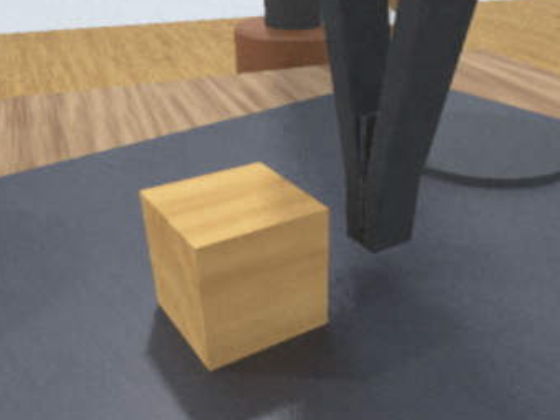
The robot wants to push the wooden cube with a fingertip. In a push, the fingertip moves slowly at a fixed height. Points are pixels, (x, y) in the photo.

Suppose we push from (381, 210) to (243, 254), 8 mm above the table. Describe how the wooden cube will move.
It slides, and turns counterclockwise by about 15° (seen from above).
